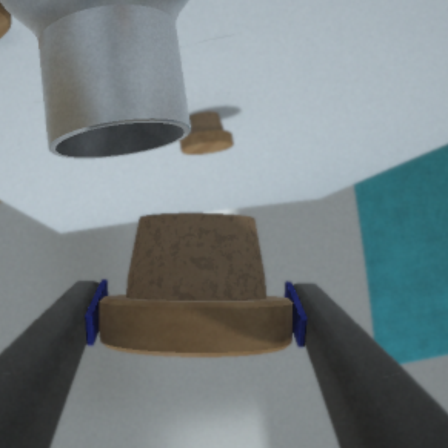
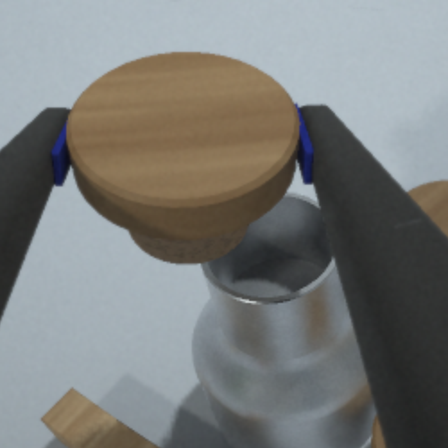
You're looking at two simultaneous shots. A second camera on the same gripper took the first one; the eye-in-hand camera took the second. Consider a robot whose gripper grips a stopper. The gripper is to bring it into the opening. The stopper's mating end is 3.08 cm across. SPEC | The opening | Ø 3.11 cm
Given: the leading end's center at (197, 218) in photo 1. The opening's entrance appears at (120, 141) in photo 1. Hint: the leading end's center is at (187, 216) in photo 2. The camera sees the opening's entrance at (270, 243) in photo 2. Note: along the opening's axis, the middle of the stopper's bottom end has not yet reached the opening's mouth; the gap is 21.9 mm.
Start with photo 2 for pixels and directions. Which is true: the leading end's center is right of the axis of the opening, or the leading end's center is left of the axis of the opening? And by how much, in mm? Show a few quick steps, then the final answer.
Leading end at (187, 216), opening at (270, 243)
Gap along the axis ≈ 21.9 mm
Pushed straight in, it lands at (205, 275)
Its miss has a component of 70.4 px left
Scale that way ≈ 4.29 px/mm
Offset = 70.4 / 4.29 = 16.4 mm
Answer: 16.4 mm left
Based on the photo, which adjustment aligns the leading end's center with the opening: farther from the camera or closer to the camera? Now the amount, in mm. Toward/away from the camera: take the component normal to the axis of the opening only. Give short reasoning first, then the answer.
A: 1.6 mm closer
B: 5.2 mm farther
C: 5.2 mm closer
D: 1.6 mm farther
Photo 2: leading end at (187, 216), opening at (270, 243)
Photo 1: leading end at (197, 218), opening at (120, 141)
Let g be the gap along the axis, d the offset away from photo 2's camera, and s the offset to the right in photo 2
s ≈ -16.4 mm
In photo 2 it looks 8.6 mm out along the axis: 0.62 g + 0.78 d + 0.06 s = 8.6
In photo 1 it looks 19.2 mm out along the axis: 0.97 g + 0.23 d + 0.06 s = 19.2
Solving: g = 22.1 mm, d = -5.2 mm
Answer: B
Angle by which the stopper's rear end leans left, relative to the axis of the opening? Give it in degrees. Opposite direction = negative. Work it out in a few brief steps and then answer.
Leading end at (187, 216)
20 mm back along its center line: (183, 148)
If it were straight, that would be at (168, 149)
The difference has a component of 15.7 px right
At about 5.24 px/mm, that's 15.7 / 5.24 = 3.0 mm
Its rear end leans asin(3.0 / 20) = 9° that way, so its leading end points left
Answer: -9
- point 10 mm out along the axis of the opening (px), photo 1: (125, 181)
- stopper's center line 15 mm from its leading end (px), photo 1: (196, 285)
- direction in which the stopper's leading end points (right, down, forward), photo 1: [0.01, -1.00, -0.08]
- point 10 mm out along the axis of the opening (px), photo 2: (265, 217)
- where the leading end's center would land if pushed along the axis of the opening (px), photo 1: (183, 124)
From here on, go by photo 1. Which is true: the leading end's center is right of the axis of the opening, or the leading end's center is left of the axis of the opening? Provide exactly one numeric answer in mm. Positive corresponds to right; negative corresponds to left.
15.2
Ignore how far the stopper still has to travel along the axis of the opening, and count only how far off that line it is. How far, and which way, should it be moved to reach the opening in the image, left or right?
15.2 mm left
